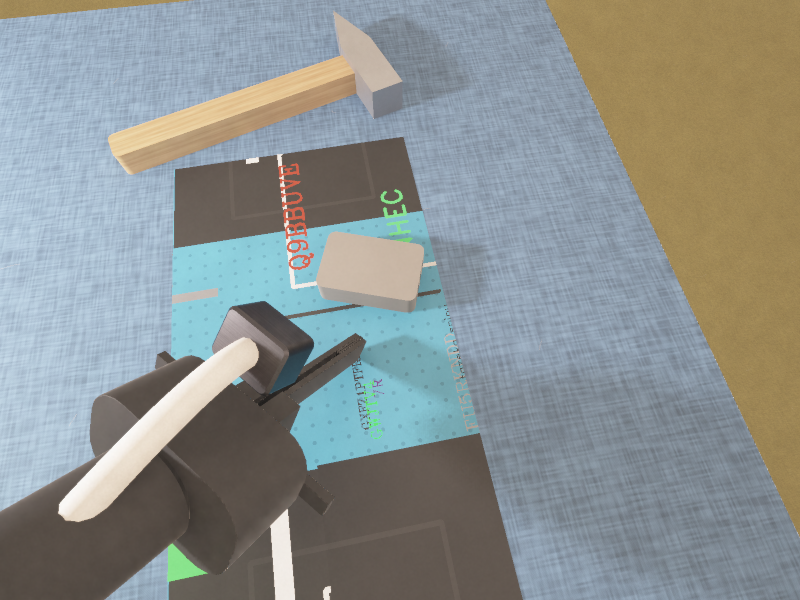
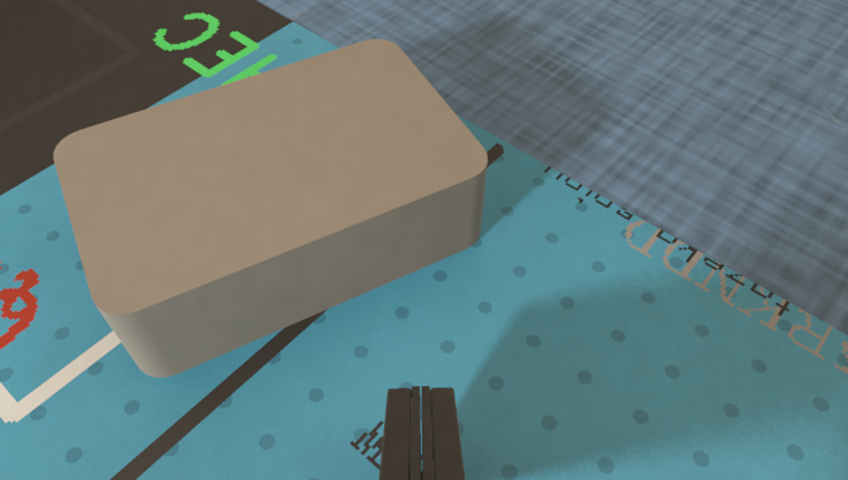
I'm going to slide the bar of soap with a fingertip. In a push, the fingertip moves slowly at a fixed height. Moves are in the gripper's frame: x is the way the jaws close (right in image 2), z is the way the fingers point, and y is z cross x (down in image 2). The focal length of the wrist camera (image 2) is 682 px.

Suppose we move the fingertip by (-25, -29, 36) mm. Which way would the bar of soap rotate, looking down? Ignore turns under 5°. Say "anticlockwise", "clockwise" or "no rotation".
no rotation
